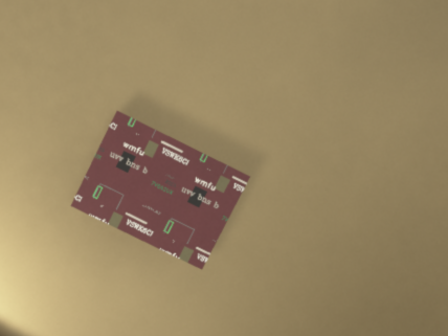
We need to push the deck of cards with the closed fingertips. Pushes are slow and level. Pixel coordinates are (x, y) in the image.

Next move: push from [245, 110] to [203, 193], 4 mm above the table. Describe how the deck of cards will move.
It slides, and turns clockwise by about 30° (seen from above).
